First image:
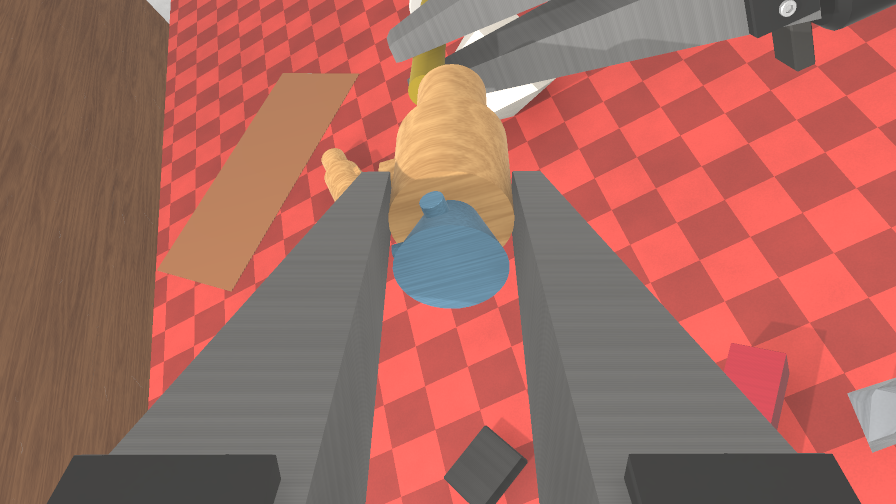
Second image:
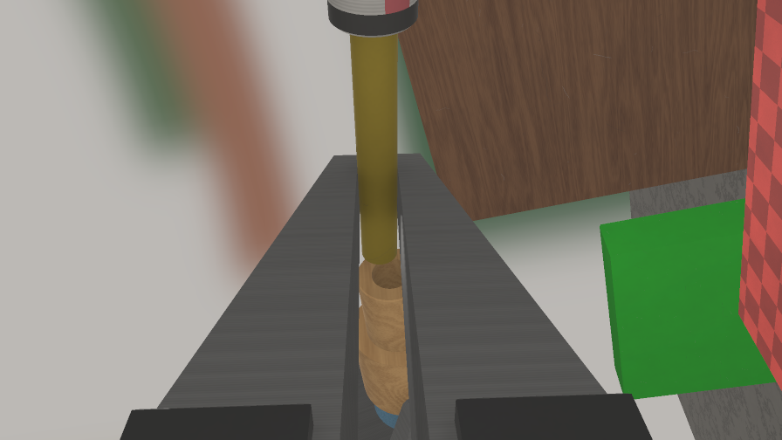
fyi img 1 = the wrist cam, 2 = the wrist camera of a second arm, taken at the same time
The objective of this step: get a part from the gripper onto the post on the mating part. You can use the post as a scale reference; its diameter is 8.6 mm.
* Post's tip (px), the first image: (425, 91)
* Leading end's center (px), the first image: (451, 94)
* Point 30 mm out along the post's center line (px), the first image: (419, 153)
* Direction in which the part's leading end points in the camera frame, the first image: [0.01, -0.68, 0.73]
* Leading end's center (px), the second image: (390, 273)
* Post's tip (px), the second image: (379, 251)
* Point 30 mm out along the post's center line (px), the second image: (381, 325)
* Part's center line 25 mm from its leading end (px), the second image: (398, 333)
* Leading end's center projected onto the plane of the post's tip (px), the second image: (390, 269)
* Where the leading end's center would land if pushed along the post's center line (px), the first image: (451, 91)
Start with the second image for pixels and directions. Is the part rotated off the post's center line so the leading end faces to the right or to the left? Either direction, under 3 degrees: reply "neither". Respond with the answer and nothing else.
Left
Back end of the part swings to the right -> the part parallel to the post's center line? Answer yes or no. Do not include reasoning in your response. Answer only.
No
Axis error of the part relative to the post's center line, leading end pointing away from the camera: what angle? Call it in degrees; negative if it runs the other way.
-1
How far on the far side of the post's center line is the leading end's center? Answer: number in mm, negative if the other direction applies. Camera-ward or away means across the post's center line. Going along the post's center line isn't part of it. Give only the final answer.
-5.8
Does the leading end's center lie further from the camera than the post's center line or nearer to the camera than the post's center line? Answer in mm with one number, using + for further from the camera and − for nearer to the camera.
-5.8
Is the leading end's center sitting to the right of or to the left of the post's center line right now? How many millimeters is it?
2.6 mm right
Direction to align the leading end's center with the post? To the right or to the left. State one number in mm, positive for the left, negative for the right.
2.6
